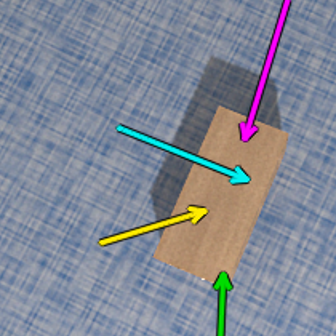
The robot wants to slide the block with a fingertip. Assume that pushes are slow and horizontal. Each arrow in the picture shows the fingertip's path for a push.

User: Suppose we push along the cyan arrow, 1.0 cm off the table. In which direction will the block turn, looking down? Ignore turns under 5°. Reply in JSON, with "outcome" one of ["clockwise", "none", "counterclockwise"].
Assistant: {"outcome": "clockwise"}
